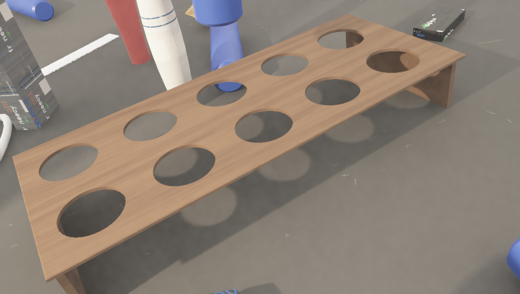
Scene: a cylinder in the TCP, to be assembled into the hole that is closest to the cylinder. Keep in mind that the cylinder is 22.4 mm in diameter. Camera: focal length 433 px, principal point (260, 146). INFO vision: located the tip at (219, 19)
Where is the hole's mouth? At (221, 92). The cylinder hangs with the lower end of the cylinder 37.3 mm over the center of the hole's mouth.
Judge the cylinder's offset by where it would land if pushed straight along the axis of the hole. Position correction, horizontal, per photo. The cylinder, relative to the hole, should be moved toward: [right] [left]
Left

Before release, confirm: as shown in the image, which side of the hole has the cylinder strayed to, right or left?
Right

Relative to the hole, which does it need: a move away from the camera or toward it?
toward

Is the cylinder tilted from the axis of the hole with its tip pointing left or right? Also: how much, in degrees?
4 degrees left
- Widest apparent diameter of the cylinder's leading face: 39 px
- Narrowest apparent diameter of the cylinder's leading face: 14 px
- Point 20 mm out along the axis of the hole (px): (213, 57)
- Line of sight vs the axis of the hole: 61 degrees
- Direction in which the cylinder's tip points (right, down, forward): [0.08, 0.79, 0.60]
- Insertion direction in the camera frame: [0.15, 0.78, 0.61]
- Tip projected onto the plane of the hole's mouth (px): (234, 87)
